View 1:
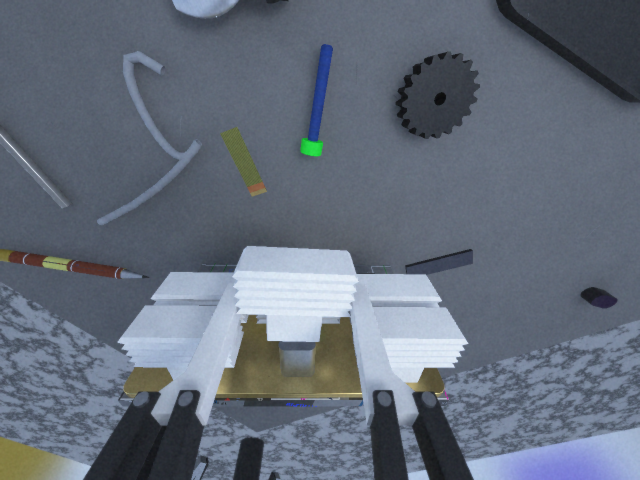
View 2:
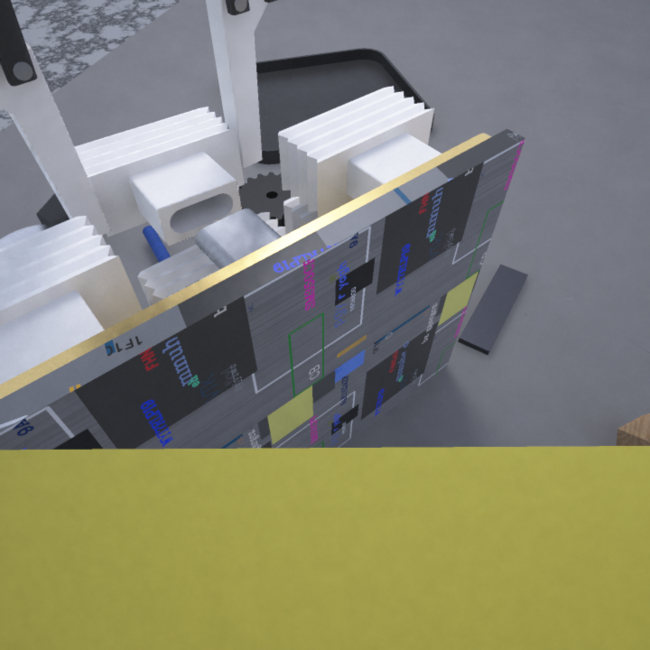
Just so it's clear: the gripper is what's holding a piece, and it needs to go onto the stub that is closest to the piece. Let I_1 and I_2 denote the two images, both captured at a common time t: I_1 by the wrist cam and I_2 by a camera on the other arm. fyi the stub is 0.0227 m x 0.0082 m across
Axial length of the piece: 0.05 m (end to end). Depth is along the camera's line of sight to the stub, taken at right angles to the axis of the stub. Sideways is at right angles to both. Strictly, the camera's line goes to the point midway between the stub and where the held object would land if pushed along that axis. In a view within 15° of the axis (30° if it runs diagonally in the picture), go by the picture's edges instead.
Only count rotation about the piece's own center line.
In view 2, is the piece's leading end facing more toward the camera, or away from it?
toward
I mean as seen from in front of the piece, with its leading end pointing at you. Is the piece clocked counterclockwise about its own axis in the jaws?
no
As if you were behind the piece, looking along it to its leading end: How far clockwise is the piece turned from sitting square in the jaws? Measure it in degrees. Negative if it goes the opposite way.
-2
